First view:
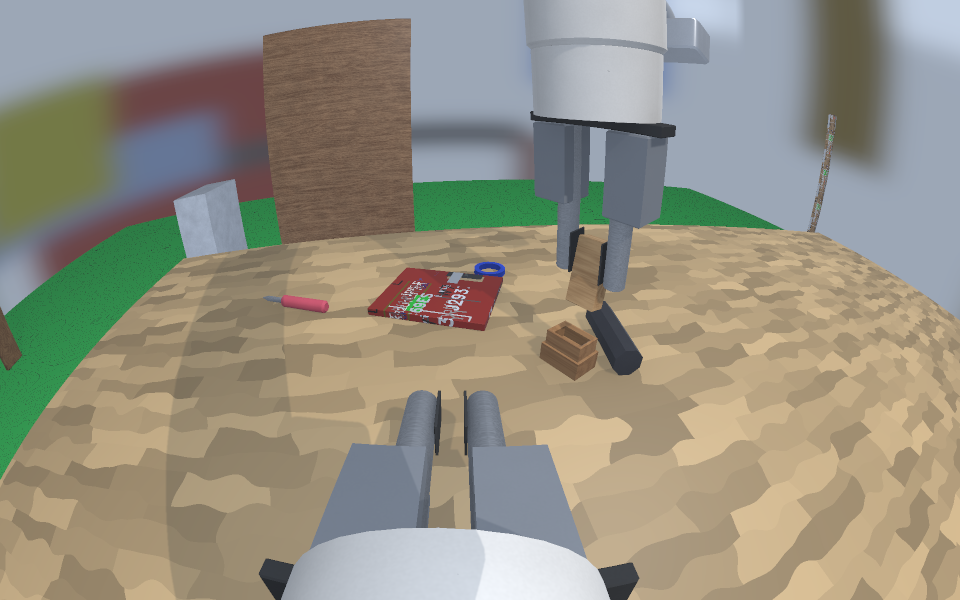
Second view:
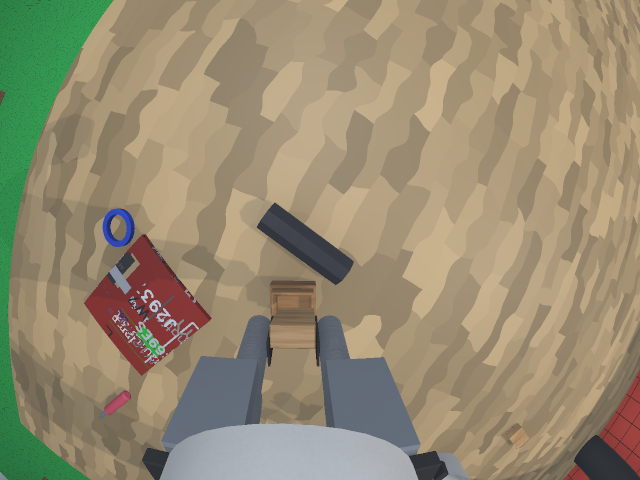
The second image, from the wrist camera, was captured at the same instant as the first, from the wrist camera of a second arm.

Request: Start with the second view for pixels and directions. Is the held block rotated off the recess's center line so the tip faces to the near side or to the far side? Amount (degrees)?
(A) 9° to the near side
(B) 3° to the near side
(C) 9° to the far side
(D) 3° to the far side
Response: C
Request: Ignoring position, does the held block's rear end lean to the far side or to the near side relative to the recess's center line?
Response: near side
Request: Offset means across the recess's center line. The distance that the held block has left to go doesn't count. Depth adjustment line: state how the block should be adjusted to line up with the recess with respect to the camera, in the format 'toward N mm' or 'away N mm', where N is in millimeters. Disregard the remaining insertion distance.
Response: away 1.9 mm
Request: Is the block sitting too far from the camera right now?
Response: No
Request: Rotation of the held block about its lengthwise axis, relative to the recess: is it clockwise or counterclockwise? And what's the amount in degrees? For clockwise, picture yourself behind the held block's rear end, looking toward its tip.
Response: 0°
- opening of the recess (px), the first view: (572, 333)
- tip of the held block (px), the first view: (583, 304)
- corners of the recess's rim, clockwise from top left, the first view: (554, 329), (565, 323), (590, 337), (579, 344)
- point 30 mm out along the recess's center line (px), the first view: (578, 296)
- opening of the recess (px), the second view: (292, 306)
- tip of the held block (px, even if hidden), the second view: (296, 316)
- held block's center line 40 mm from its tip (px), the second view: (293, 334)
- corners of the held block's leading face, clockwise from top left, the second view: (279, 308), (313, 308), (313, 325), (279, 324)
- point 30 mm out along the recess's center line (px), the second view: (290, 322)
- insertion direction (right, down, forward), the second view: [-0.04, -0.13, 0.99]
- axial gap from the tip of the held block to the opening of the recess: 24.6 mm
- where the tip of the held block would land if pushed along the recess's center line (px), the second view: (297, 304)
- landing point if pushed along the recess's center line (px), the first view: (577, 335)
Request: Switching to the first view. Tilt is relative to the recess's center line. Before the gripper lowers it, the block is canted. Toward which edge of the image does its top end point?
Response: Right
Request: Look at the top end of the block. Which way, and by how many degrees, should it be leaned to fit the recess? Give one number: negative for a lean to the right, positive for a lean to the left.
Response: +4°
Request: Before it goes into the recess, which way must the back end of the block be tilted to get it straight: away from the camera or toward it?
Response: The back end must be tilted 8° toward the camera.
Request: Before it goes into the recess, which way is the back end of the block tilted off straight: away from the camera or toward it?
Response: The back end is tilted 8° away from the camera.
